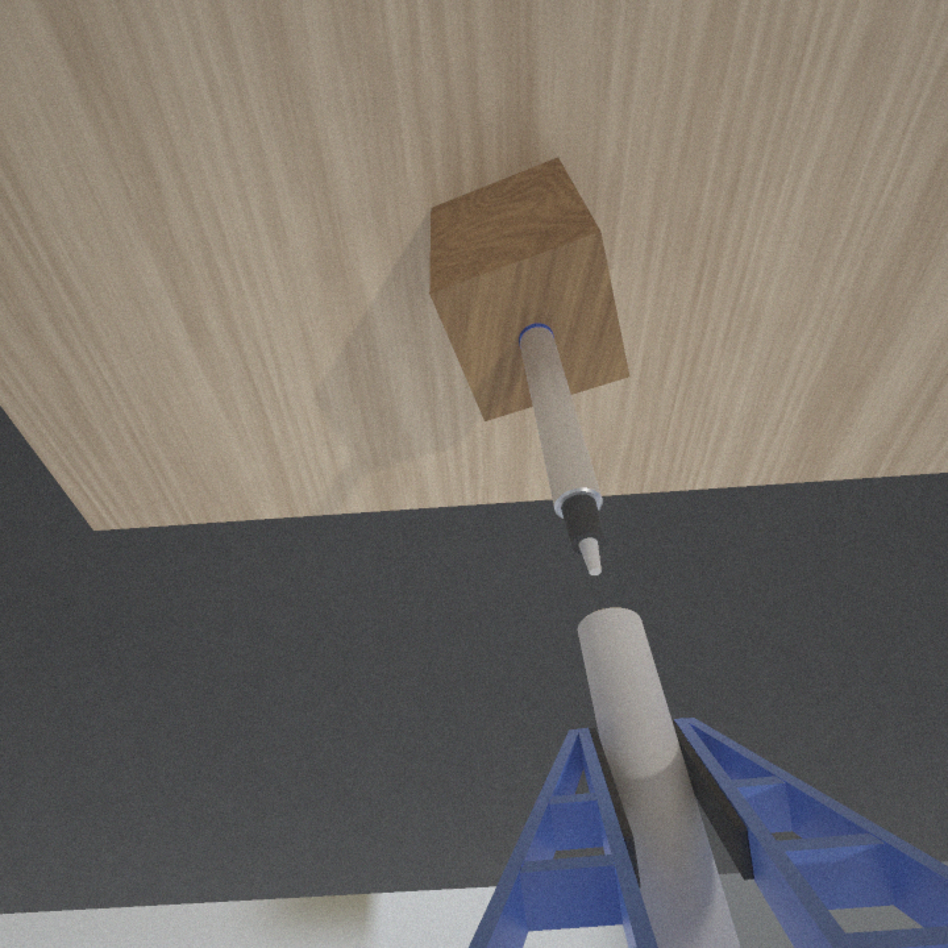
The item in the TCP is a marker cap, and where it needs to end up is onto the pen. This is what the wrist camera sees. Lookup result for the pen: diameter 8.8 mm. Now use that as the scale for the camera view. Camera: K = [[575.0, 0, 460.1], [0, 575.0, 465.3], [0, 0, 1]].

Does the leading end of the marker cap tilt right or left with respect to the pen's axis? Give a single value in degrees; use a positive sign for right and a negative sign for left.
0.1
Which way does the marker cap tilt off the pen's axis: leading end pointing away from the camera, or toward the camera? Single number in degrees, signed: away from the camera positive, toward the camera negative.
0.1
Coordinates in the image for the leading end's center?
[609, 624]
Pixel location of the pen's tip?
[595, 571]
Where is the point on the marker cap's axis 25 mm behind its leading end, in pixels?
[641, 751]
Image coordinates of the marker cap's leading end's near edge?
[604, 607]
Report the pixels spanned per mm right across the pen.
4.6
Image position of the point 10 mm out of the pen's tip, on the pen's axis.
[605, 610]
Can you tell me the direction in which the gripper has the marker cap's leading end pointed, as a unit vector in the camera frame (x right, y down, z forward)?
[-0.03, -0.67, 0.74]
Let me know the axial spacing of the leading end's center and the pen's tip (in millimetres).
13.4
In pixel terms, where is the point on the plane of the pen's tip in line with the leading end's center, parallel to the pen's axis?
[595, 571]
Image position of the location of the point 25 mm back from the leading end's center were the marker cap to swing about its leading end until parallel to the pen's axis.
[641, 751]
